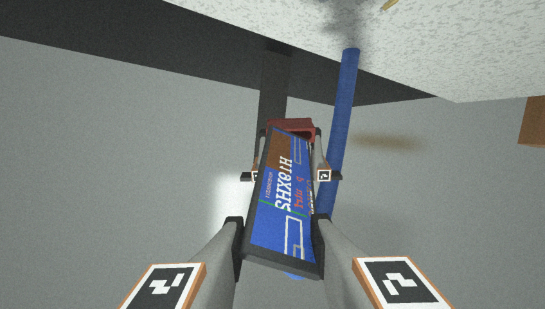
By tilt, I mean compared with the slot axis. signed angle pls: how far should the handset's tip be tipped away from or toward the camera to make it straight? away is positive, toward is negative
+11.1°
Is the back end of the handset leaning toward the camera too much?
No
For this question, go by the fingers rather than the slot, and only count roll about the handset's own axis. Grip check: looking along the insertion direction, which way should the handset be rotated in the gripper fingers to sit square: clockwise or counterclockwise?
Counterclockwise
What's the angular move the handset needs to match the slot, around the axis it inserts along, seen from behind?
25.8 degrees counterclockwise
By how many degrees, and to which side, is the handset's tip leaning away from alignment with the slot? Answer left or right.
4.8 degrees, right
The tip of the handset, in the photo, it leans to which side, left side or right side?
right
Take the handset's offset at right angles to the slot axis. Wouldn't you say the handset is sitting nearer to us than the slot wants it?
Yes
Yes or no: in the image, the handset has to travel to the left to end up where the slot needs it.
No
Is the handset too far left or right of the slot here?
left
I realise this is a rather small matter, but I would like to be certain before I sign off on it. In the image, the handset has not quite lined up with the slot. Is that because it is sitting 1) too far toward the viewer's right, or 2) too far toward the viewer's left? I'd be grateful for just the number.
2
